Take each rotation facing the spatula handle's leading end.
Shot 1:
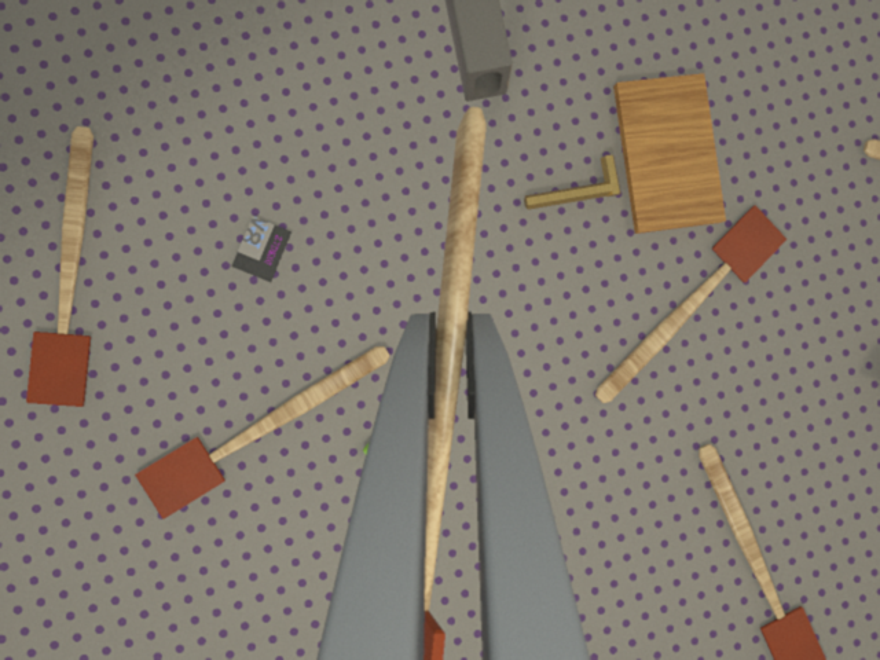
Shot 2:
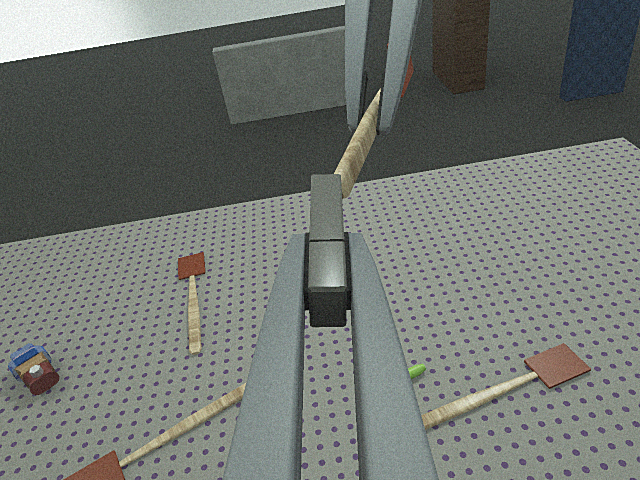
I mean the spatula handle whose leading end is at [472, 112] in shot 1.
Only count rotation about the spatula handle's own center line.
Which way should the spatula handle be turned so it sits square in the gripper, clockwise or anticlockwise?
Clockwise

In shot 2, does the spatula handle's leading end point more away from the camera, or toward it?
Toward
